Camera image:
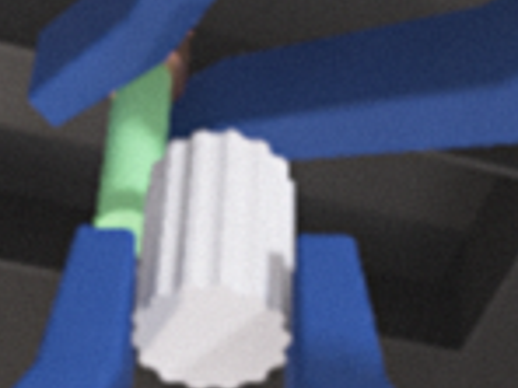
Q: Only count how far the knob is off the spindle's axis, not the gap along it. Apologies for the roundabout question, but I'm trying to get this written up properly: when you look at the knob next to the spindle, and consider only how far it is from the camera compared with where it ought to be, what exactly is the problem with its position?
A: It's too close to the camera

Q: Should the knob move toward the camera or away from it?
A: away

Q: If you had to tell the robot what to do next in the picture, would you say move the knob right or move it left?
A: I'd say move it left.
